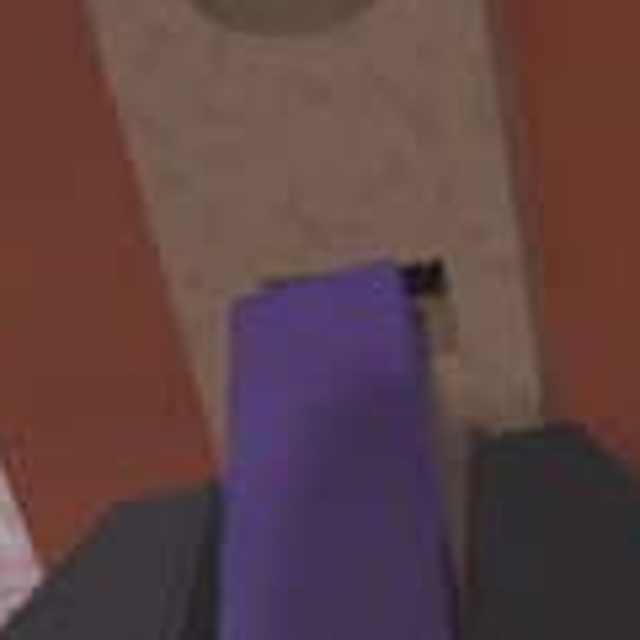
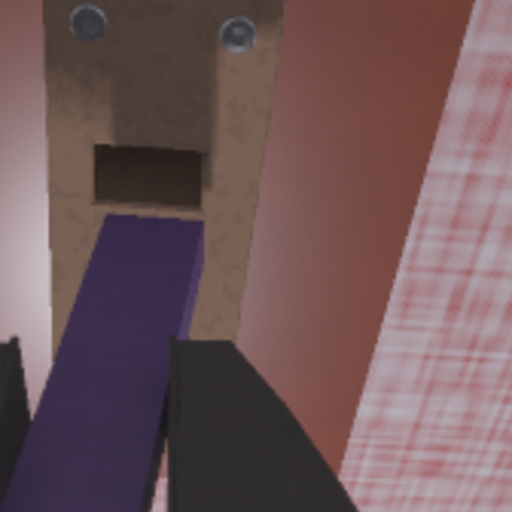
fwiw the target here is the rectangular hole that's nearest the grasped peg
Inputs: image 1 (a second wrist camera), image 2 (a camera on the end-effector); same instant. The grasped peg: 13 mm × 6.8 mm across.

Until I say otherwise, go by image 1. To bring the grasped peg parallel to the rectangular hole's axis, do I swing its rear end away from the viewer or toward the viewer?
away
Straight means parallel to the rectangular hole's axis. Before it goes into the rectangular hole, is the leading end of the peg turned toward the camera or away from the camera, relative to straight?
away
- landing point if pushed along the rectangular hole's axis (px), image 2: [156, 208]
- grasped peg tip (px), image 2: [155, 238]
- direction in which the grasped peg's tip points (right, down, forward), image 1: [-0.12, -0.58, 0.80]
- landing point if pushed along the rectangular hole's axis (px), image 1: [335, 273]
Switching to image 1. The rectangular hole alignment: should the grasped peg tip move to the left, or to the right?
right
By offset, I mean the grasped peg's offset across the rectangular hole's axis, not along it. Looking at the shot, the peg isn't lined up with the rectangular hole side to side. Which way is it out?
Left
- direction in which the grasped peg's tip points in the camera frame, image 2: [0.14, -0.69, 0.71]
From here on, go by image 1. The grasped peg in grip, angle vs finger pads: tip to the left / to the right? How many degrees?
left, 8 degrees
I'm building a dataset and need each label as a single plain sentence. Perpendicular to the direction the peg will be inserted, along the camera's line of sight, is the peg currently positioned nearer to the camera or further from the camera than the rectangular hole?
It is positioned nearer to the camera.
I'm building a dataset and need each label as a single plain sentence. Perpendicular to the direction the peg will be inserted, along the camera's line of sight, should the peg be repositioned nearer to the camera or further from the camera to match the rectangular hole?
It should be repositioned further from the camera.
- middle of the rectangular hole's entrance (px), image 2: [149, 178]
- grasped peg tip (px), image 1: [326, 316]
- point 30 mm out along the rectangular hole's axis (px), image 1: [324, 535]
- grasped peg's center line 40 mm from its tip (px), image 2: [93, 459]
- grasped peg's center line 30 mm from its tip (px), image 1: [340, 535]
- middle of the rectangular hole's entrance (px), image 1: [361, 321]
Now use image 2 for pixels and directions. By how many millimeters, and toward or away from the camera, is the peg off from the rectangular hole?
4.6 mm away from the camera.
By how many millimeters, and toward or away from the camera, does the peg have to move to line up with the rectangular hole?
4.6 mm toward the camera.
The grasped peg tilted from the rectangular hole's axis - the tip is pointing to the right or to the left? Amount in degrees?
right, 8 degrees
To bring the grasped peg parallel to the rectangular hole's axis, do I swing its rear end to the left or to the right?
right
